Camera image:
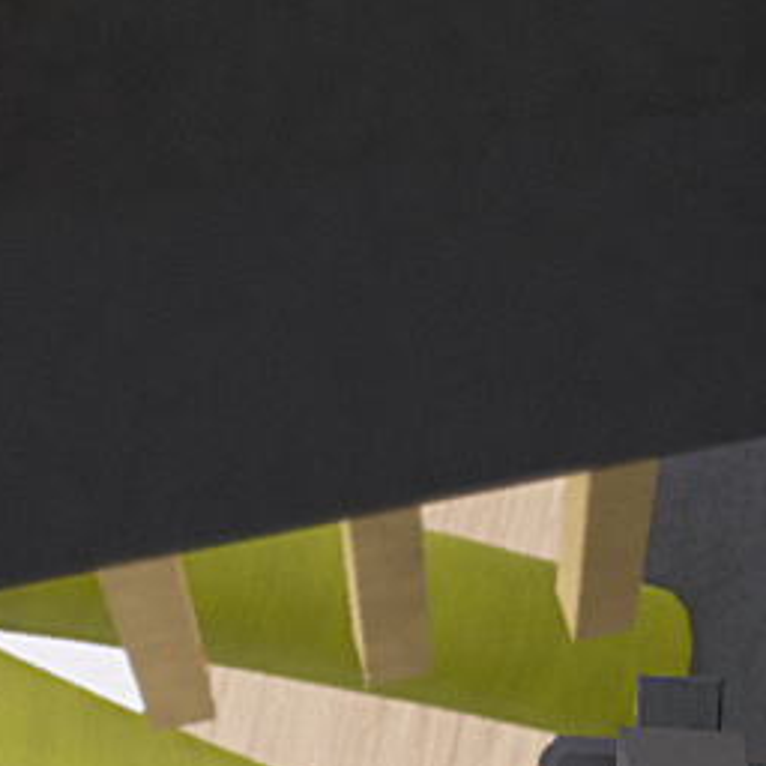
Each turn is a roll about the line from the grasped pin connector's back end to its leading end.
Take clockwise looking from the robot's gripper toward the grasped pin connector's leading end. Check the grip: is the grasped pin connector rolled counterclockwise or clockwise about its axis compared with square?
counterclockwise
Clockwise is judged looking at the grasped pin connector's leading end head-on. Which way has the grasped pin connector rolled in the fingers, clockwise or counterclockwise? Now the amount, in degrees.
clockwise, 13°
